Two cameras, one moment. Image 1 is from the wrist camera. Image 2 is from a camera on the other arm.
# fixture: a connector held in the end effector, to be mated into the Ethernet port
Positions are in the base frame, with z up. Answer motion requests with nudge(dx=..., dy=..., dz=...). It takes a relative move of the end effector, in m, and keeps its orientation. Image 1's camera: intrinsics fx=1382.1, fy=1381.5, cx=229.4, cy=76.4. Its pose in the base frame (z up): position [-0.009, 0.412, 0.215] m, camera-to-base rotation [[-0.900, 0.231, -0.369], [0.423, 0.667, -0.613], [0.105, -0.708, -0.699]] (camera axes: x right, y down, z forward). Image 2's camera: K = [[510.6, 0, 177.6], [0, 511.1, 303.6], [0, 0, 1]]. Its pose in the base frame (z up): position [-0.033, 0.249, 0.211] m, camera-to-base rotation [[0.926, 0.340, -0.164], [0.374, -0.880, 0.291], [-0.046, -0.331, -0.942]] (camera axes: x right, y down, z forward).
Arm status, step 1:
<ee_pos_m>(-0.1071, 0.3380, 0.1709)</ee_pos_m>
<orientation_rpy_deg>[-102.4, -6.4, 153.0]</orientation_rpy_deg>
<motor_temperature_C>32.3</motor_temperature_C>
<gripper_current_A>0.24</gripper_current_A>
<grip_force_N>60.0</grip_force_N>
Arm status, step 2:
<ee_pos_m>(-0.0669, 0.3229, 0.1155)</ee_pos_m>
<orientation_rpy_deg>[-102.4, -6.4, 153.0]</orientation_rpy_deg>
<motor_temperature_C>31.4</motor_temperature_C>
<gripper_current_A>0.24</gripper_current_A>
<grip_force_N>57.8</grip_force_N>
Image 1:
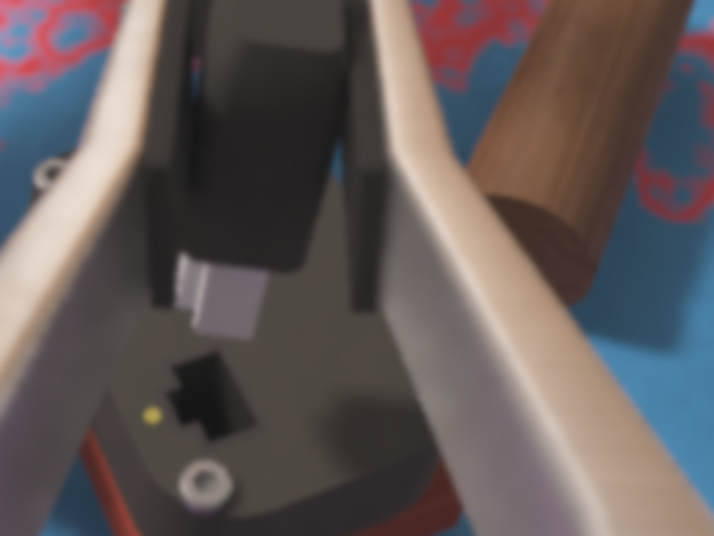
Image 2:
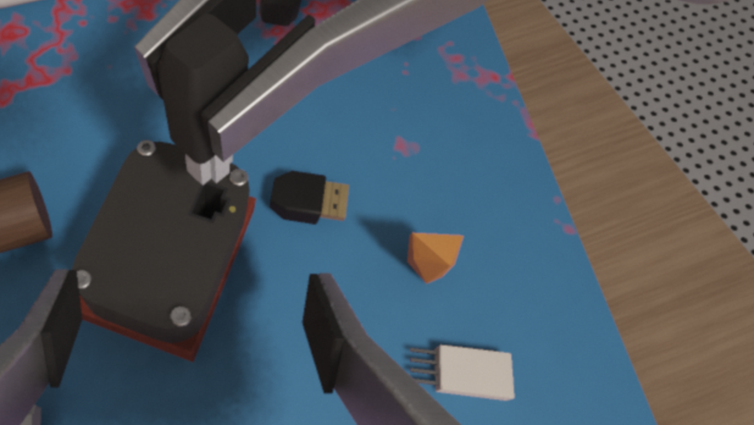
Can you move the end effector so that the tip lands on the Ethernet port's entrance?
nudge(dx=-0.0006, dy=0.0005, dz=-0.0206)
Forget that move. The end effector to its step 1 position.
nudge(dx=-0.0402, dy=0.0151, dz=0.0554)
